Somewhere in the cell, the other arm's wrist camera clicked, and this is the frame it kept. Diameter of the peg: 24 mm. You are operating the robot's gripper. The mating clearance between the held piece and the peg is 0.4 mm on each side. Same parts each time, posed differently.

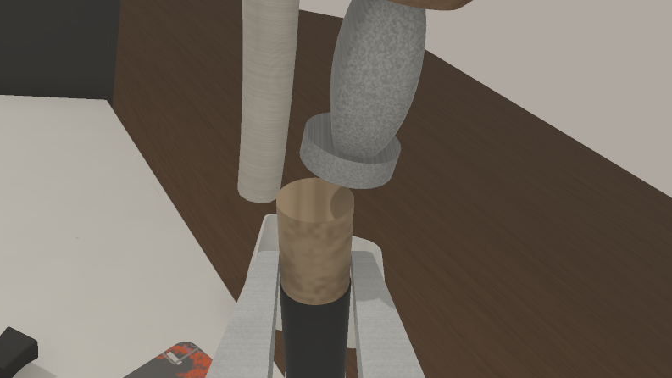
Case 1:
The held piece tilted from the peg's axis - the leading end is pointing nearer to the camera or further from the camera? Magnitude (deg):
0.5° further
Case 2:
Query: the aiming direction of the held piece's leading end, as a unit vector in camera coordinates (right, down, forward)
[-0.20, 0.74, 0.64]

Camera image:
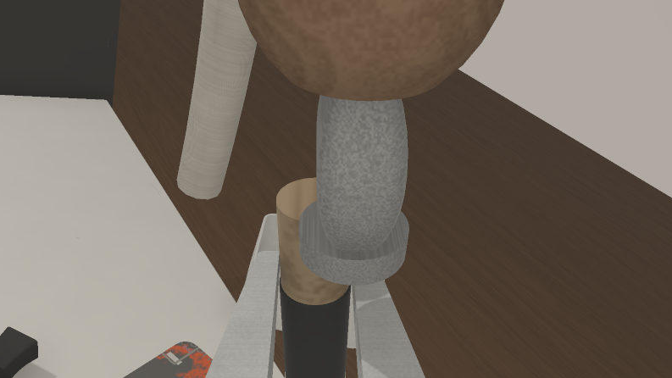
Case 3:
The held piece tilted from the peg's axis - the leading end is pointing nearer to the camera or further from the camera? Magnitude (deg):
0.0°
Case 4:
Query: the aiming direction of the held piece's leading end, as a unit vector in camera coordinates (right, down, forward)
[0.00, 0.77, 0.64]

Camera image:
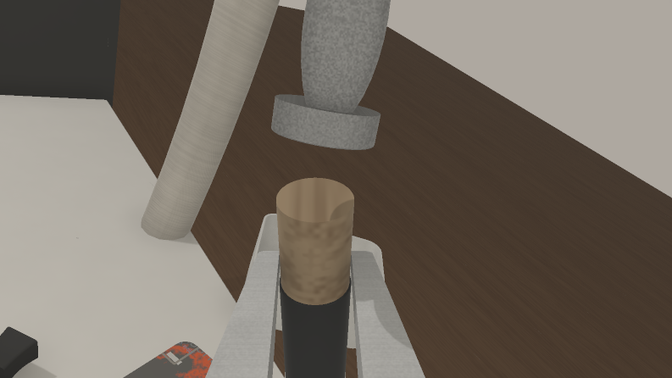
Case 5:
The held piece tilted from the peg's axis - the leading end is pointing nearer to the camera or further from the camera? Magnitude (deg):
17.6° nearer
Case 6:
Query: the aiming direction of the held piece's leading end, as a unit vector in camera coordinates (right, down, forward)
[-0.16, 0.91, 0.37]

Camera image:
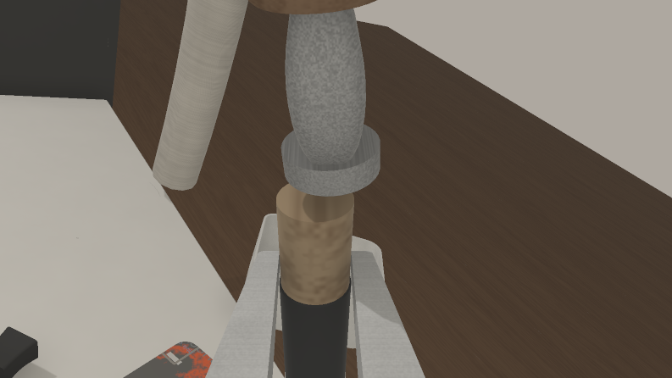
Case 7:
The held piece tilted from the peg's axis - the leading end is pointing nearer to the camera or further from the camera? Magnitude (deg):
2.0° further
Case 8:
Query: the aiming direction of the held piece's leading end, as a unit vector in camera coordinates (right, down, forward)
[0.08, 0.74, 0.66]
